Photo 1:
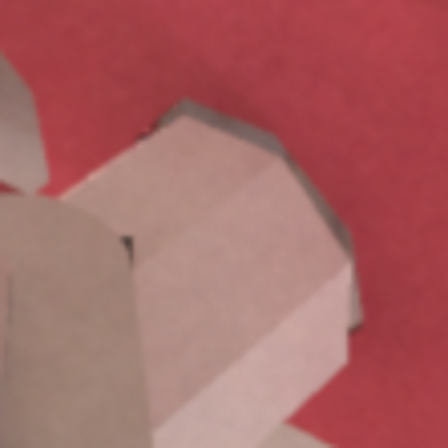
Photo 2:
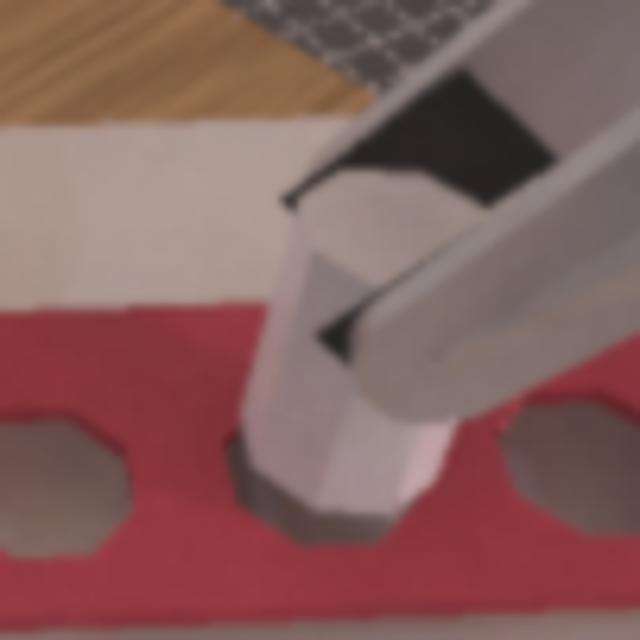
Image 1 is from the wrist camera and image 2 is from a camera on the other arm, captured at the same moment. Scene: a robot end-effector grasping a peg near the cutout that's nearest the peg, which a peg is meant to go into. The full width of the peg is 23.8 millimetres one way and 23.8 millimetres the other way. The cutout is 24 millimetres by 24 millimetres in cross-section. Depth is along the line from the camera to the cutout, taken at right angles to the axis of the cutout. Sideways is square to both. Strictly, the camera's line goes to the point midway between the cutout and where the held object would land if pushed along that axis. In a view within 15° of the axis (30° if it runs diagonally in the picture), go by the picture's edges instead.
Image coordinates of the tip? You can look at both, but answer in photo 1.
(228, 256)
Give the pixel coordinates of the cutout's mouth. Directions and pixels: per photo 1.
(245, 230)
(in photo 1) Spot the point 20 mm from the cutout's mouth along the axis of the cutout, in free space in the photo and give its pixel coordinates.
(84, 366)
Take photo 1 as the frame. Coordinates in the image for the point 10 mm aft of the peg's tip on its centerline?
(155, 315)
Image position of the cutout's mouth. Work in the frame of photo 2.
(318, 469)
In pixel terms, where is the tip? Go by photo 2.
(336, 445)
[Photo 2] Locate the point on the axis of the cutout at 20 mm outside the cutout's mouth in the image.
(346, 372)
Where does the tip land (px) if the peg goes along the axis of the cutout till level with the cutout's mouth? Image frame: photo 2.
(330, 464)
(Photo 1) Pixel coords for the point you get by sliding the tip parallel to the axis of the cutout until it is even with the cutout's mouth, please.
(259, 230)
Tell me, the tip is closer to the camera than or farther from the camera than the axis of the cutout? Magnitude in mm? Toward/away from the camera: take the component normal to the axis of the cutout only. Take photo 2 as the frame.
farther, 1.5 mm
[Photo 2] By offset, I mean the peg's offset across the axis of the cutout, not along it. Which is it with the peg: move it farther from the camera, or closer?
Move it closer to the camera, 1.5 mm.
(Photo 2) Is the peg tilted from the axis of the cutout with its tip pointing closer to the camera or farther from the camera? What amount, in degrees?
closer, 9 degrees
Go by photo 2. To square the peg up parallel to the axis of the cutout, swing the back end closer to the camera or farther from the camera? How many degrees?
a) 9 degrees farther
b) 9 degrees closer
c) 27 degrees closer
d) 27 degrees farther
b
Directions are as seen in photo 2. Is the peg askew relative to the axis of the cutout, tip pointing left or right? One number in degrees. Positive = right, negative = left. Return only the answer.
-1
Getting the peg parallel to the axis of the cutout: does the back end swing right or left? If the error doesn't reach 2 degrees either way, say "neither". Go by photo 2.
neither
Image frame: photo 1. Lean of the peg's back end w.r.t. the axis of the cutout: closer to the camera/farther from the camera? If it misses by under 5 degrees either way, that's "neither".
closer
